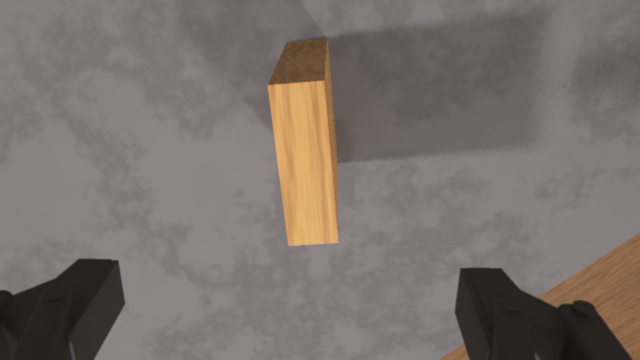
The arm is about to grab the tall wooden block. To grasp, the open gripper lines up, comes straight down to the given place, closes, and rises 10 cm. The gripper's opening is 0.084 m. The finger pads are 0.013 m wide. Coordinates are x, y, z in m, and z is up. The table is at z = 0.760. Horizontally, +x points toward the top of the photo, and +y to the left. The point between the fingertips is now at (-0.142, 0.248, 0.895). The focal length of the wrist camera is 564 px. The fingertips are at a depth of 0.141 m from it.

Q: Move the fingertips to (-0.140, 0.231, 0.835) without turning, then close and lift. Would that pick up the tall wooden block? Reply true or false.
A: false

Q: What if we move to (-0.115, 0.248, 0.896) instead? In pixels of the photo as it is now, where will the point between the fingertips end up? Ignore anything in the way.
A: (285, 188)

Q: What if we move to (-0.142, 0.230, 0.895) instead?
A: (361, 286)

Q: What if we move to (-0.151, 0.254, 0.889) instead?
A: (267, 299)

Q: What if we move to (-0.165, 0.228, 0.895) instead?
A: (364, 357)

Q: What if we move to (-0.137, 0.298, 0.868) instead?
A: (125, 215)
